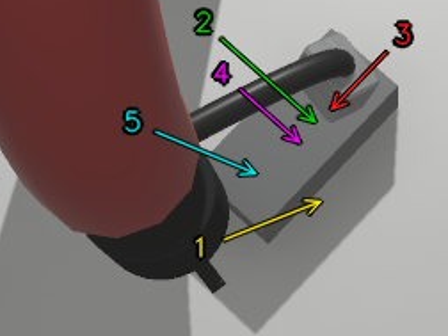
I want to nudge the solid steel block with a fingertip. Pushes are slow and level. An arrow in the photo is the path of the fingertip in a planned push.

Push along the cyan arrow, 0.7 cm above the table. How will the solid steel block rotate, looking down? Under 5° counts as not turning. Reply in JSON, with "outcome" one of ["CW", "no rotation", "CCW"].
{"outcome": "CCW"}
